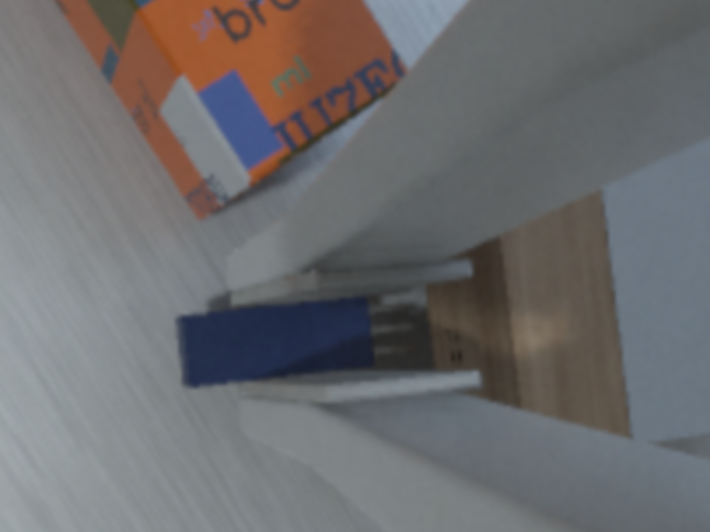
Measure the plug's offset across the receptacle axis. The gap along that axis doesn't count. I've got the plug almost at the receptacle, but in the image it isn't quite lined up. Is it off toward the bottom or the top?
top
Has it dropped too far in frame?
No
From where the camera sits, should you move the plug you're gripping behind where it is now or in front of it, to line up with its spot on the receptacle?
In front
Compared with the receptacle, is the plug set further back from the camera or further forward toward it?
Further back
